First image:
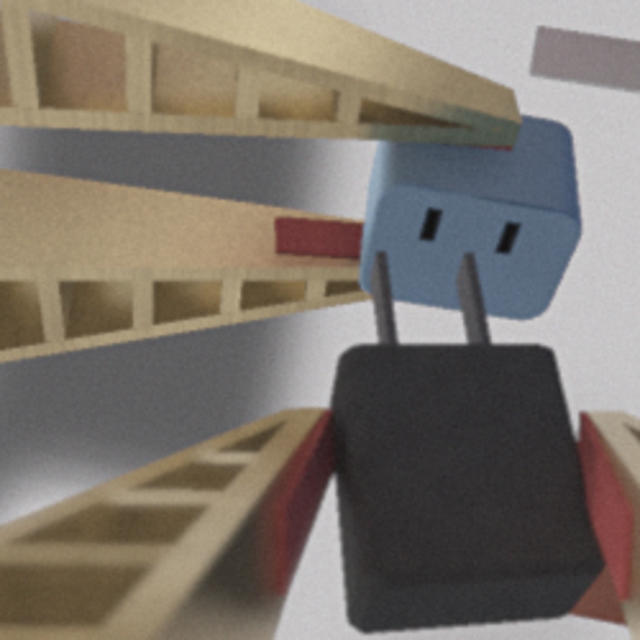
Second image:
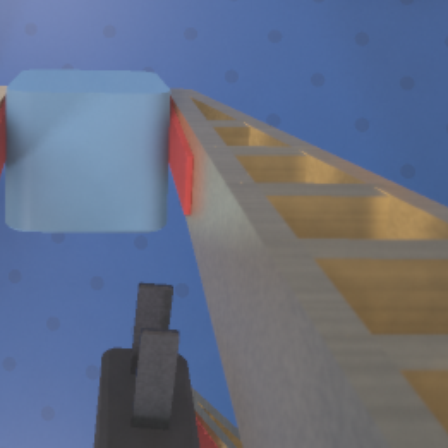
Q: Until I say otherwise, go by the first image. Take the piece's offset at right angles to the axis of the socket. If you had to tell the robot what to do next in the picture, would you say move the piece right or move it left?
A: I'd say move it right.

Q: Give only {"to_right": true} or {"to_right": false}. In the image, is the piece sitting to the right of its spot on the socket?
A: {"to_right": false}

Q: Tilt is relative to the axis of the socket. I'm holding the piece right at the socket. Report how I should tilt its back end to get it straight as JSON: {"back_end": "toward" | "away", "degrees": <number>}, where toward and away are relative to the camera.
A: {"back_end": "toward", "degrees": 5}

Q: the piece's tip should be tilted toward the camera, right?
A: no

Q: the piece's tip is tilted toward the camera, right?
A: yes

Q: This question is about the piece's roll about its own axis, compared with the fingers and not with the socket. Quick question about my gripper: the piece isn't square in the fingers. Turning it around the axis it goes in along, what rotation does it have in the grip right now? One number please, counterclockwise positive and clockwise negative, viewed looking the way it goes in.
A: -11°

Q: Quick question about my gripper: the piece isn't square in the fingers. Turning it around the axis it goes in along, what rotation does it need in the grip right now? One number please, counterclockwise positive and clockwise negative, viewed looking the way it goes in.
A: 11°

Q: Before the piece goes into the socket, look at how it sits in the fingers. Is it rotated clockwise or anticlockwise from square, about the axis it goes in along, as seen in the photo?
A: It's rotated clockwise from square.

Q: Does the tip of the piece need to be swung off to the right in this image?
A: Yes.

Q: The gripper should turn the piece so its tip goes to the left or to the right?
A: So the tip goes to the right.

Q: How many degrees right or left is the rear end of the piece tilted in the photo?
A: 9° right.

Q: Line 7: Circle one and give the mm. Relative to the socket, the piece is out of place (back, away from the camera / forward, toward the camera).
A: Forward, toward the camera, 8.3 mm
